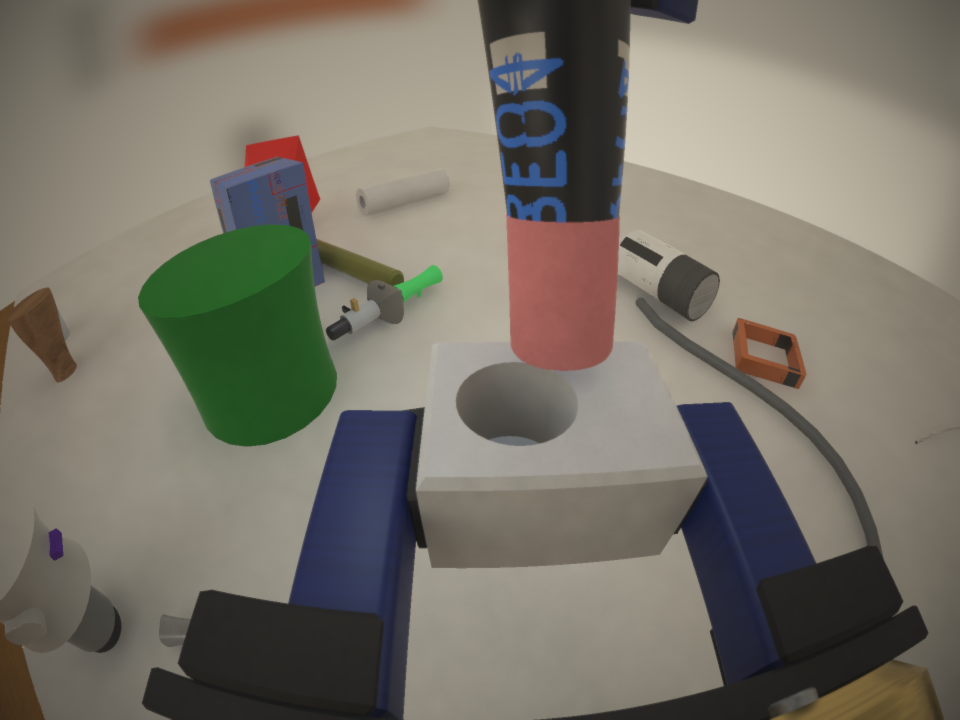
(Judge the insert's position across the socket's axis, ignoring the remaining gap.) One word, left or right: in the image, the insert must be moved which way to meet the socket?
left

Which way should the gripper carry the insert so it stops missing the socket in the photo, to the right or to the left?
It should carry it to the left.

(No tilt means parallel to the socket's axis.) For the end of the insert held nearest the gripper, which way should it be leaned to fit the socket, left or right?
right

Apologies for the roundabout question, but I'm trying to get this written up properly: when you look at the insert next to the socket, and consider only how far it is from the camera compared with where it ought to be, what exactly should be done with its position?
Move it closer to the camera

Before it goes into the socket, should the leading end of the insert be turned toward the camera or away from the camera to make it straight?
away

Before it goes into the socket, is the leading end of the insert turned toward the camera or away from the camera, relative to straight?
toward

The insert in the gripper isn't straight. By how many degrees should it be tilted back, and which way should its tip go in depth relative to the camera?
10°, tip away from the camera
